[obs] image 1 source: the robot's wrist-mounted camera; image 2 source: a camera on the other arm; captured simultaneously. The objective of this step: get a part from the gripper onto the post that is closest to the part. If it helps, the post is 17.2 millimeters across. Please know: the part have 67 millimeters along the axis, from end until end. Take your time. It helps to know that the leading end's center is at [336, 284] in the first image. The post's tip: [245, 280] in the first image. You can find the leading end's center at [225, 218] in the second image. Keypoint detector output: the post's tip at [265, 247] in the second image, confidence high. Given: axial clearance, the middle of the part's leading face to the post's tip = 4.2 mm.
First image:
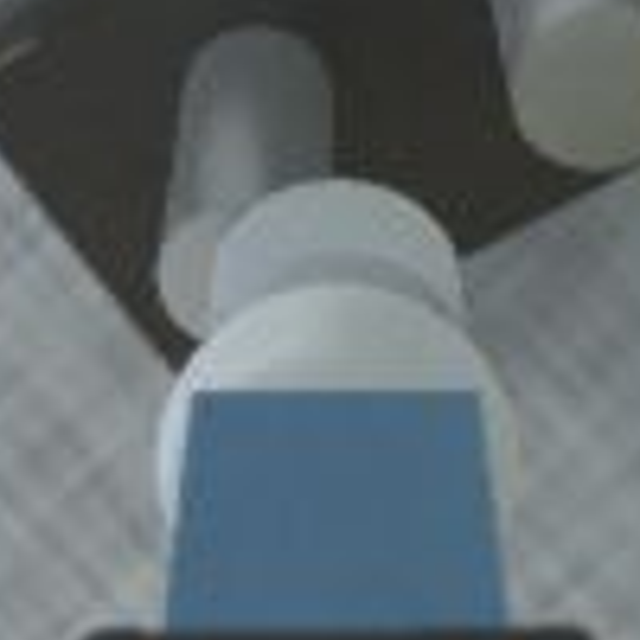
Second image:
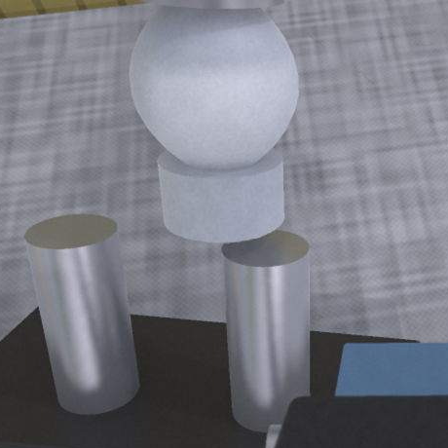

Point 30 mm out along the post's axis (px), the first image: [231, 475]
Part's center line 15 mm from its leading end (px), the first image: [337, 377]
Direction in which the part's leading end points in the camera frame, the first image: [0.00, -0.38, 0.92]
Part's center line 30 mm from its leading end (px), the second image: [215, 65]
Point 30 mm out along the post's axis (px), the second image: [260, 96]
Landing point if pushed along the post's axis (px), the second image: [226, 238]
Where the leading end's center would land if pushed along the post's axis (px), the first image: [335, 259]

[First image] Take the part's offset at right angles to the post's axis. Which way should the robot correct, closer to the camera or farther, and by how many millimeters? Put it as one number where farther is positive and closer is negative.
+2.7 mm

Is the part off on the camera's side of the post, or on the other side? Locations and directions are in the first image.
the camera's side

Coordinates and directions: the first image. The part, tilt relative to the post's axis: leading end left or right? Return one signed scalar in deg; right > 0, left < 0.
0.0

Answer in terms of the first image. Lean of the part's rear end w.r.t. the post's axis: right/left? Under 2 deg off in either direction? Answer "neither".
neither

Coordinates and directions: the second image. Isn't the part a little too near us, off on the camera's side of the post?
No

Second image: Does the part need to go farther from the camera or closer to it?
Closer to the camera, by 5.1 mm.

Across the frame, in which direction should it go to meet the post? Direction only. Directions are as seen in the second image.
right

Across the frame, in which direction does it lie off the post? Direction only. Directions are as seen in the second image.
left
